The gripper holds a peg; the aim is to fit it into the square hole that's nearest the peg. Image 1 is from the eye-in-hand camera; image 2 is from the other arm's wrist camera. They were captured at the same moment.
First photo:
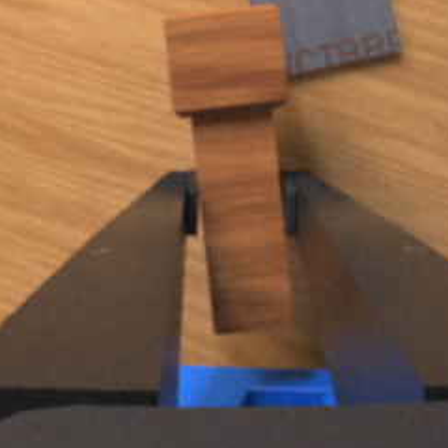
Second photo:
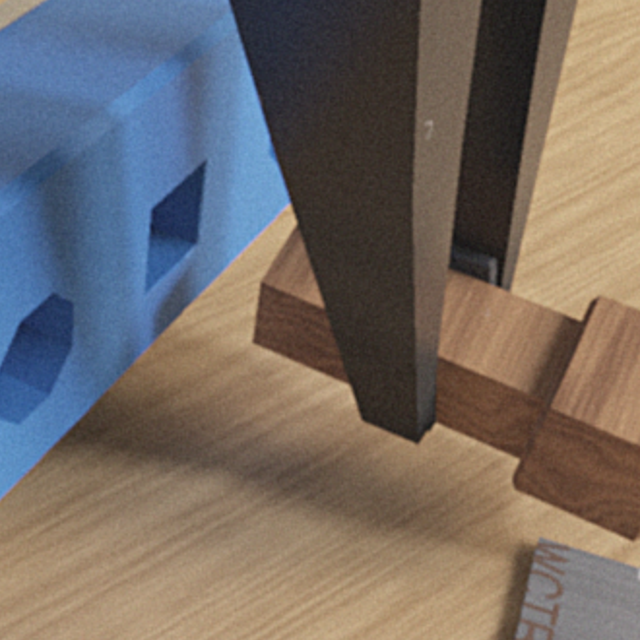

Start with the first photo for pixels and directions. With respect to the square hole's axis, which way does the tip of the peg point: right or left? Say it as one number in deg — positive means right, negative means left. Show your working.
Tip at (252, 322)
50 mm back along its center line: (227, 86)
If it were straight, that would be at (241, 85)
The difference has a component of 14.4 px left
At about 4.88 px/mm, that's 14.4 / 4.88 = 3.0 mm
Its rear end leans asin(3.0 / 50) = 3° that way, so its tip points right
So: +3

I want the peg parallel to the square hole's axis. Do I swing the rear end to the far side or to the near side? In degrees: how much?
5° to the near side

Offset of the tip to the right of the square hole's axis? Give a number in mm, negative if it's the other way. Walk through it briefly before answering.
Tip at (252, 322), square hole at (281, 404)
Gap along the axis ≈ 15.4 mm
Pushed straight in, it lands at (254, 389)
Its miss has a component of 26.4 px left
Scale that way ≈ 4.71 px/mm
Offset = 26.4 / 4.71 = 5.6 mm
So: -5.6

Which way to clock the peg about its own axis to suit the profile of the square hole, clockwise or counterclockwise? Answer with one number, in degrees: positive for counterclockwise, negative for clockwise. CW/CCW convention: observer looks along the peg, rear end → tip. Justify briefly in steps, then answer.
Across its tip, its midline runs from (214, 326) to (290, 318)
Matched to the square hole, that would run from (215, 324) to (289, 320)
So it's rolled about 14° counterclockwise
So: -14

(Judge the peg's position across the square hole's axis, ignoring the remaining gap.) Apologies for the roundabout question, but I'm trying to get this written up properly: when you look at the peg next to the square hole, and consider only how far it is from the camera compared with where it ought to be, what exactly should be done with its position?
Move it closer to the camera

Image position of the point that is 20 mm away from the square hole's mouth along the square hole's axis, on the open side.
(279, 313)

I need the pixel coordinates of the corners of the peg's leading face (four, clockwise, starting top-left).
(214, 318), (287, 311), (293, 326), (214, 335)

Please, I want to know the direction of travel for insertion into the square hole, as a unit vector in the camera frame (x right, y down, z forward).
[0.05, 0.99, 0.15]

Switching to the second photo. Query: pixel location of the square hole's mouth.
(175, 228)

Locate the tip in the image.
(277, 277)

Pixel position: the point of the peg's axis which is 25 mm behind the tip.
(425, 339)

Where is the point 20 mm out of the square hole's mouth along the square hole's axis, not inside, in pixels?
(289, 273)

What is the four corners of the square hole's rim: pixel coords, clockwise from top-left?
(151, 209), (206, 160), (197, 245), (145, 296)

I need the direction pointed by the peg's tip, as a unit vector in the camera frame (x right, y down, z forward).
[-0.86, -0.38, 0.34]

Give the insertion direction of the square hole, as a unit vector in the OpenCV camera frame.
[-0.82, -0.36, 0.44]

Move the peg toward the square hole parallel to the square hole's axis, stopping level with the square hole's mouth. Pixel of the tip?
(194, 244)

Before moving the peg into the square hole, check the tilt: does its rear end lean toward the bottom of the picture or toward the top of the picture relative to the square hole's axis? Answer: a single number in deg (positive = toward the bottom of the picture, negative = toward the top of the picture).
+1

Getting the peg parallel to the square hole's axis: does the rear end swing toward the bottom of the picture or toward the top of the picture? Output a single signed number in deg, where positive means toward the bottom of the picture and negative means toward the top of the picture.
-1
